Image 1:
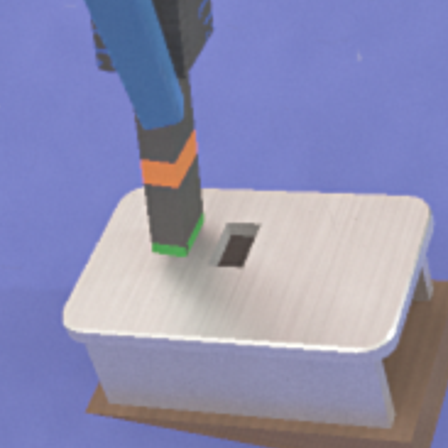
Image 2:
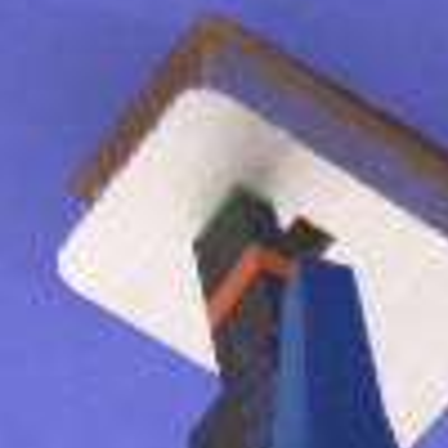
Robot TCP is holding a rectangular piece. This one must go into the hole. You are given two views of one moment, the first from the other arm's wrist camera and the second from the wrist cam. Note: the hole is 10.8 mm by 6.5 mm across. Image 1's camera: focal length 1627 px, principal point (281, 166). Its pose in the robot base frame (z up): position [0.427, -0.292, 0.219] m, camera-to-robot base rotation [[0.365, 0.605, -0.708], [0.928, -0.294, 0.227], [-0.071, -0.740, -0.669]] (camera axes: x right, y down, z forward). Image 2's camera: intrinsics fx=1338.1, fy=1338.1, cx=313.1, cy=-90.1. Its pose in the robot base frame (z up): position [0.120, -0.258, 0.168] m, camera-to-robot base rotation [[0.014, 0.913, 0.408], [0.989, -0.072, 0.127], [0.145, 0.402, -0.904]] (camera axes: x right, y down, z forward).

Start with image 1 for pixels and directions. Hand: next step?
Swing the rectangular piece's back end 10° left, pivoting on its tip. Move the rectangular piece 9 mm right and 5 mm towards the camera. Then push it straight in.
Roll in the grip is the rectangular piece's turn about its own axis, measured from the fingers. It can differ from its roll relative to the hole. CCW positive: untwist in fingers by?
+18°
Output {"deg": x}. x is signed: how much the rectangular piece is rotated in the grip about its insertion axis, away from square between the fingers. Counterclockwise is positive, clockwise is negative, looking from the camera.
{"deg": -18}
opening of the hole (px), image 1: (234, 244)
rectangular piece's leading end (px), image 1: (178, 236)
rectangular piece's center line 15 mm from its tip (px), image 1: (170, 166)
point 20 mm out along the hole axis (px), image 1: (206, 155)
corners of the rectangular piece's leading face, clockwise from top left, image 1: (172, 216), (204, 220), (186, 257), (152, 253)
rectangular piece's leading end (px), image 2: (232, 222)
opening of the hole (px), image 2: (294, 254)
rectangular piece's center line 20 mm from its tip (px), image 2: (256, 311)
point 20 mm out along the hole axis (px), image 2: (296, 349)
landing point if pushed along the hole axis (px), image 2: (232, 217)
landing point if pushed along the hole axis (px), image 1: (180, 242)
